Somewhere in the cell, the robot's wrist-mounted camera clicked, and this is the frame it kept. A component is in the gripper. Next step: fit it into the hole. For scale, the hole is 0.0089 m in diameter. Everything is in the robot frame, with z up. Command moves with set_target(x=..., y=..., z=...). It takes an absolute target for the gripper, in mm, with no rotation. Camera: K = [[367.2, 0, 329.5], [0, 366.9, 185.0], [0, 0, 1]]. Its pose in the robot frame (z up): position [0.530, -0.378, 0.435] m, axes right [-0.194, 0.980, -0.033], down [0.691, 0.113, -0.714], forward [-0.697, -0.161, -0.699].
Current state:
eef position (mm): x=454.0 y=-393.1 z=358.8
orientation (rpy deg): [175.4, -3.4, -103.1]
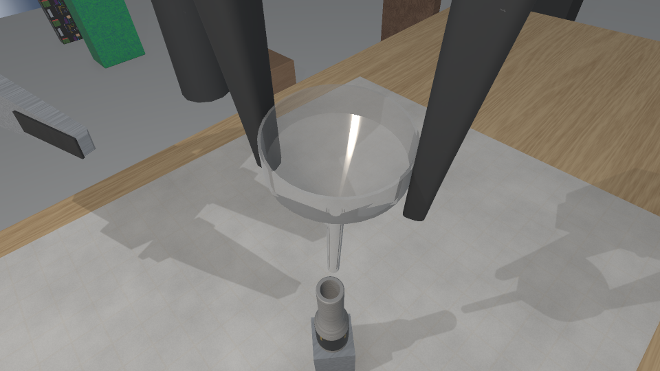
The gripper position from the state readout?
x=454.0 y=-393.1 z=358.8

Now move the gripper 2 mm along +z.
set_target(x=454.0, y=-393.1, z=360.8)

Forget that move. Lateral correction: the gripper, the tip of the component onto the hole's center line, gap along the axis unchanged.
set_target(x=458.0, y=-394.1, z=358.4)
